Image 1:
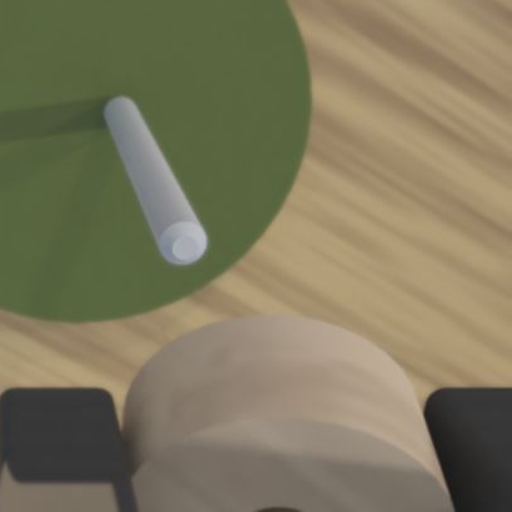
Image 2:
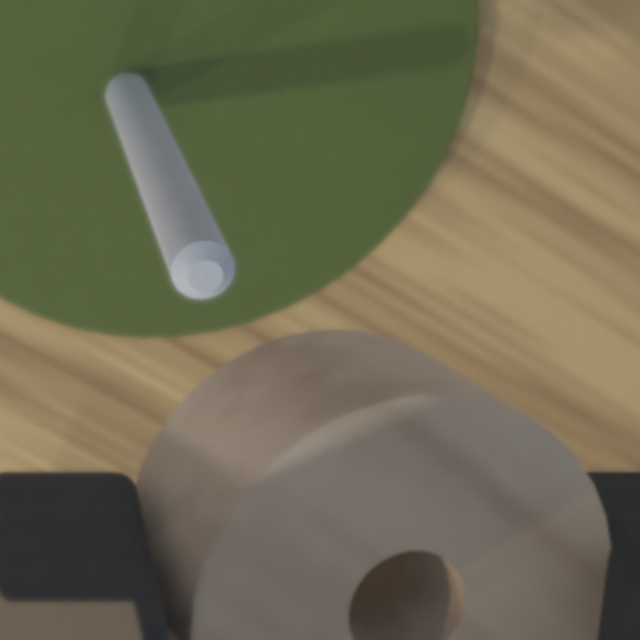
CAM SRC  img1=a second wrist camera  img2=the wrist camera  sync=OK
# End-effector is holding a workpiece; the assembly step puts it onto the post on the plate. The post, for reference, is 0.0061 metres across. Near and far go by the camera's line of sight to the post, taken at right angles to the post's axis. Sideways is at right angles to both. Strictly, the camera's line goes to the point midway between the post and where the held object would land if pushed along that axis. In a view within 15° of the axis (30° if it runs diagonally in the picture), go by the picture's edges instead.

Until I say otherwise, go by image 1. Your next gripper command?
Swing the workpiece's tail end 13° right and 4° to the near side, pivoting on its leading end. Then slide it straight on.
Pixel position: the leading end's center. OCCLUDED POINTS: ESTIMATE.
(266, 425)
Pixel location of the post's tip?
(185, 248)
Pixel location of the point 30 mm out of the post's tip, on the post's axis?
(247, 378)
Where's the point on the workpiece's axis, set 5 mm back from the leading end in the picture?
(271, 468)
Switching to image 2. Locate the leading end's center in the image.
(312, 512)
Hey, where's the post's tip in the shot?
(205, 276)
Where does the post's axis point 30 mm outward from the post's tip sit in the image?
(281, 452)
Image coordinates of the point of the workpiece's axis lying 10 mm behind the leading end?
(388, 588)
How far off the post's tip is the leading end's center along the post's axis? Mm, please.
37.4 mm
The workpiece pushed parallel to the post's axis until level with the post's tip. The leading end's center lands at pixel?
(208, 275)
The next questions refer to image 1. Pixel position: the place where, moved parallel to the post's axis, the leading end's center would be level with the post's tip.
(182, 248)
